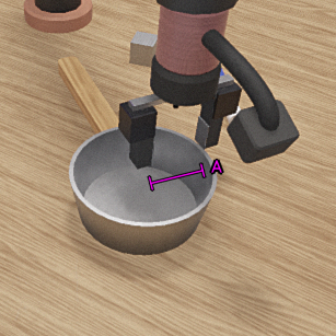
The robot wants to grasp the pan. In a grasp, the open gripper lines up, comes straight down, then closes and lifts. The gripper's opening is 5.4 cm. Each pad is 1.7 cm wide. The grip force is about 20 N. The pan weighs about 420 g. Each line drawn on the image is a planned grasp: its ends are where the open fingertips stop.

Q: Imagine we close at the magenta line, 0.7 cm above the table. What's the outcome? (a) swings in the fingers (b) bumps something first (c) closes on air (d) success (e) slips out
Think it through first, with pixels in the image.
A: Open fingertips: [150, 183] and [202, 170]
Way in: clear.
The fingers overlap it by 3.9 cm from their tips.
Width at the pads: 1.6 cm
Once gripped, the pads press on it about 20° from head-on.
Weight: about 420 g
Center of mass: [135, 186], 5.5 cm horizontally from the middle of where it's gripped
That's more twist than the pads can resist.
Answer: a
